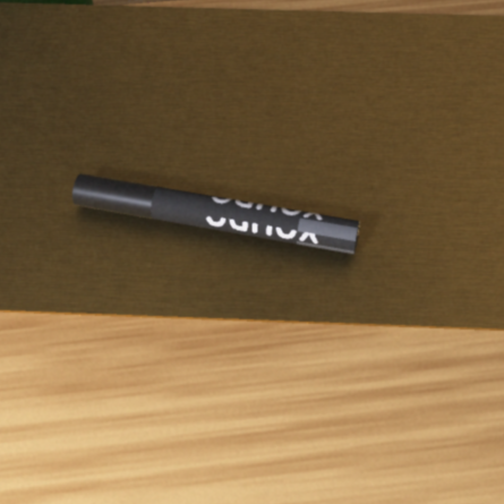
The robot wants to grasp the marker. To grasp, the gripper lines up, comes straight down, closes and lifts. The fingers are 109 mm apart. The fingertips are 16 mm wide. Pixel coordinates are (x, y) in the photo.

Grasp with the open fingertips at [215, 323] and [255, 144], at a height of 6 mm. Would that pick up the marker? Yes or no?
Yes
